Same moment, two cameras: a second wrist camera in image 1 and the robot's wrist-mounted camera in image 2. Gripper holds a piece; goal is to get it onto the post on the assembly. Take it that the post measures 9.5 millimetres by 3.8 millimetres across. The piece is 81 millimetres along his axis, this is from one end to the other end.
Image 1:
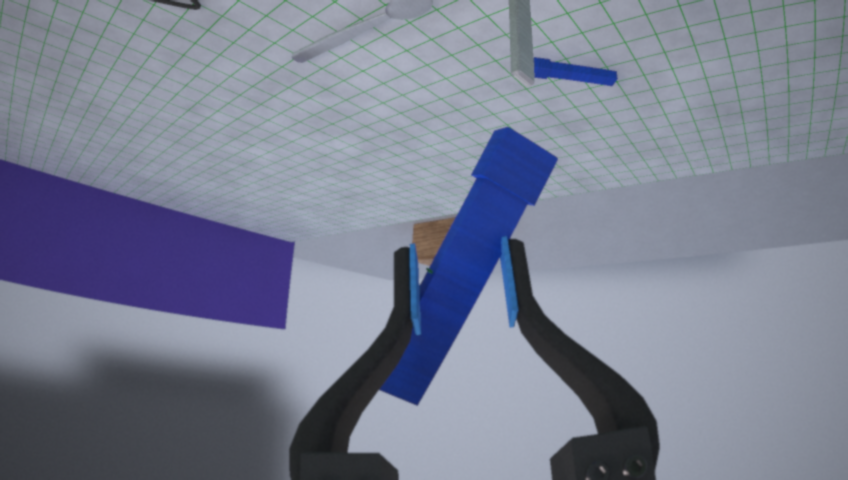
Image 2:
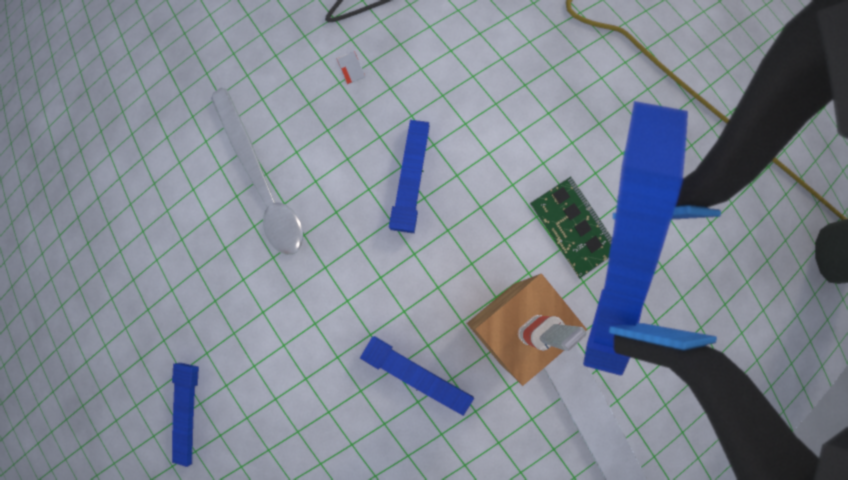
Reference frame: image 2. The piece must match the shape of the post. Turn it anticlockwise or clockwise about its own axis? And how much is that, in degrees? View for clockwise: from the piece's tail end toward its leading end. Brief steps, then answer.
Across its leading end, its midline runs from (590, 338) to (630, 348)
Matched to the post, that would run from (595, 329) to (624, 357)
So it's rolled about 31° anticlockwise
Answer: 31 degrees clockwise
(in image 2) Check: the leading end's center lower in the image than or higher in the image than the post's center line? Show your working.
Leading end at (610, 343), post at (574, 339)
Gap along the axis ≈ 23.8 mm
Pushed straight on, it lands at (586, 338)
Its miss has a component of 2.8 px toward the top of the picture
Scale that way ≈ 3.01 px/mm
Offset = 2.8 / 3.01 = 0.9 mm
Answer: higher
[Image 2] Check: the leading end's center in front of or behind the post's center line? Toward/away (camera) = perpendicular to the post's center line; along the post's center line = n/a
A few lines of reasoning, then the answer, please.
Image 2: leading end at (610, 343), post at (574, 339)
Image 1: leading end at (526, 143), post at (523, 80)
Let g be the gap along the axis, d the offset away from image 2's camera, and s the offset downward in image 2
s ≈ -0.9 mm
In image 2 it looks 10.4 mm out along the axis: 0.28 g + 0.96 d + 0.01 s = 10.4
In image 1 it looks 17.8 mm out along the axis: 0.84 g - 0.51 d + 0.18 s = 17.8
Solving: g = 23.8 mm, d = 3.9 mm
Answer: behind
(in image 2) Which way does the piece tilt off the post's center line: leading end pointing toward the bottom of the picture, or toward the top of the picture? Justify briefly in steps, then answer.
Leading end at (610, 343)
50 mm back along its center line: (635, 249)
If it were straight, that would be at (696, 358)
The difference has a component of 97.6 px toward the top of the picture
At about 5.24 px/mm, that's 97.6 / 5.24 = 18.6 mm
Its tail end leans asin(18.6 / 50) = 22° that way, so its leading end points toward the bottom of the picture
Answer: down
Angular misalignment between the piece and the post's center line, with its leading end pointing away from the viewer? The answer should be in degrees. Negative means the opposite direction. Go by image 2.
19
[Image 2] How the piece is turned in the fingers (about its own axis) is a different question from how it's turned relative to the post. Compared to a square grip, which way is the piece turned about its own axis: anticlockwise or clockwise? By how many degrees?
14 degrees clockwise
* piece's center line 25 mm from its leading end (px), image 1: (485, 221)
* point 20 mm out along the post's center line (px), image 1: (524, 137)
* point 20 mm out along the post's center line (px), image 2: (592, 343)
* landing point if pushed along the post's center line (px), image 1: (524, 73)
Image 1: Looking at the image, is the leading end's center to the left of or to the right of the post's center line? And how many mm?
0.5 mm right
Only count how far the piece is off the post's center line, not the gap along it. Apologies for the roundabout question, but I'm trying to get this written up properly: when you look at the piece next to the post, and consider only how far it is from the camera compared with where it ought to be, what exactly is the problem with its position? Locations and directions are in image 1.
It's too close to the camera
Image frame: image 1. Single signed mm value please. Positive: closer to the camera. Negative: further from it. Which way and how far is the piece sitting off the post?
4.1
